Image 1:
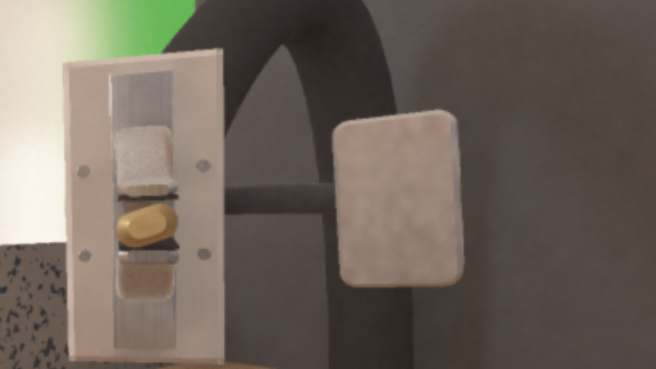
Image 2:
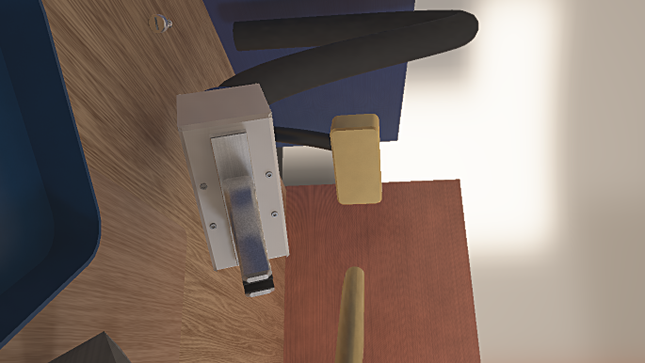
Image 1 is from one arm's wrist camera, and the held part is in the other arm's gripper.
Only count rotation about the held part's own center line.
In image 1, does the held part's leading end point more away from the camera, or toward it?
toward
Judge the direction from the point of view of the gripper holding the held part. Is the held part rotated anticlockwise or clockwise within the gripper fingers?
clockwise
